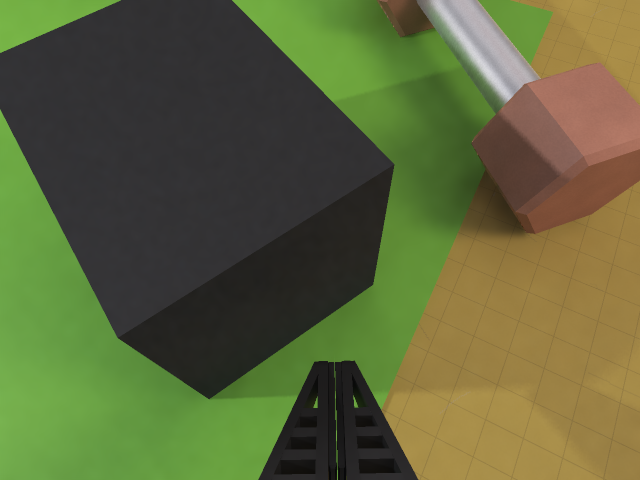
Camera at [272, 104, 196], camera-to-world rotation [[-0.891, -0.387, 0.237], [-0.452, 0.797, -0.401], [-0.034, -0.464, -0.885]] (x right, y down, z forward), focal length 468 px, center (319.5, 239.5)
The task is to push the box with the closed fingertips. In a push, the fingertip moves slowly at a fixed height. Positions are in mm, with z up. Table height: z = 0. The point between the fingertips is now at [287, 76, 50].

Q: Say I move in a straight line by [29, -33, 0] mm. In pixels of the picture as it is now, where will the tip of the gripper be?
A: [301, 244]

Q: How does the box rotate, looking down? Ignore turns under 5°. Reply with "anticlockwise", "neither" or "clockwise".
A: anticlockwise

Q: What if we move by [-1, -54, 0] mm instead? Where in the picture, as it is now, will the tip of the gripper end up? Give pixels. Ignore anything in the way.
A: [406, 229]

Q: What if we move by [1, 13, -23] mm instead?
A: [315, 416]

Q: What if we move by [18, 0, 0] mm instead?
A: [283, 342]

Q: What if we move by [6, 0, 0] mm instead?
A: [317, 359]

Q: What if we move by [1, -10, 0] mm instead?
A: [344, 339]

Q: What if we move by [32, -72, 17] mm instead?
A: [342, 132]

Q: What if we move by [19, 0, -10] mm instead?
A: [285, 350]
